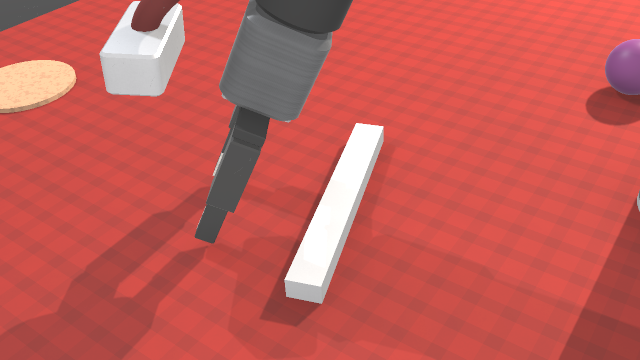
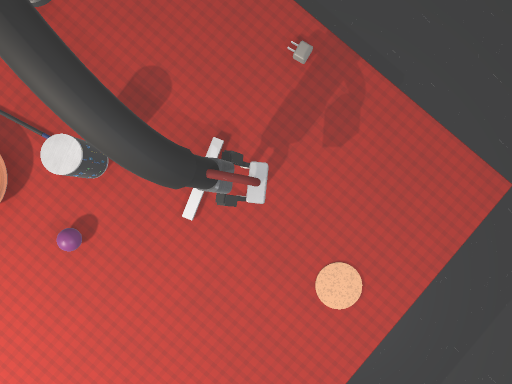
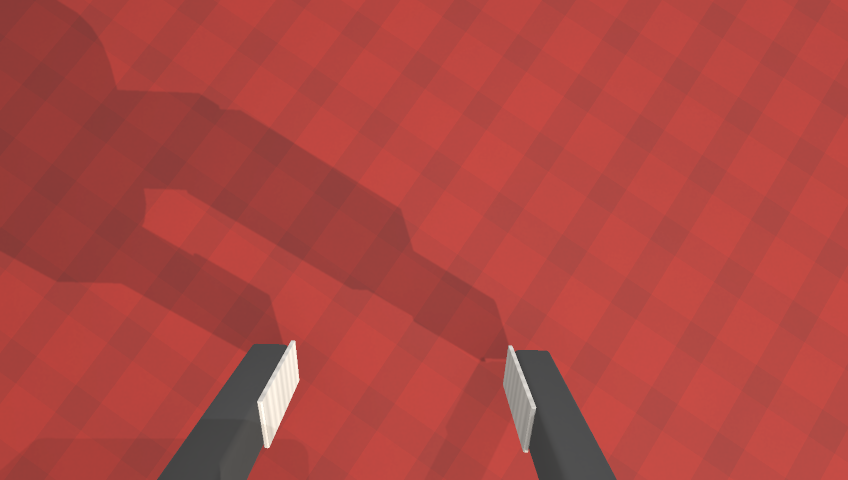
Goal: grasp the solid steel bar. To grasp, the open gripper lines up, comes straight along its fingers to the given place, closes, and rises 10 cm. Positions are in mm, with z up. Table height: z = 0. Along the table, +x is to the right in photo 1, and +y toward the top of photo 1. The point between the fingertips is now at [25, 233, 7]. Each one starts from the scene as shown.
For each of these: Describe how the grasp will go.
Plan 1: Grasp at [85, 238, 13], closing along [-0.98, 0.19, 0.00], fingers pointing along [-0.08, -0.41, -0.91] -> A finger hits the solid steel bar on the way in.
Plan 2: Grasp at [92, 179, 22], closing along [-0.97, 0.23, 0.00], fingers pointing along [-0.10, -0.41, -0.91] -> The fingers miss it, and close on air.
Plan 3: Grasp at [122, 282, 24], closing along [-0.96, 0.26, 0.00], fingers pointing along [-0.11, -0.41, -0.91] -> The fingers miss it, and close on air.
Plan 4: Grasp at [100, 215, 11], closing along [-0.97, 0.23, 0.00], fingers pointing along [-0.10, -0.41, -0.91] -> It's held firmly, and lifts cleanly.
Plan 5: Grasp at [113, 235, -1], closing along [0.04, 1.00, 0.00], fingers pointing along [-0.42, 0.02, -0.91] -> A finger hits the solid steel bar on the way in.
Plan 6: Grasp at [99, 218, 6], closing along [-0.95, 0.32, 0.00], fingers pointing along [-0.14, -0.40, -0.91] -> It's held firmly, and lifts cleanly.
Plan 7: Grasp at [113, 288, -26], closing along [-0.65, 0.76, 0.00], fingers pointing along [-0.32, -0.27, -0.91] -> A finger hits the table on the way in.
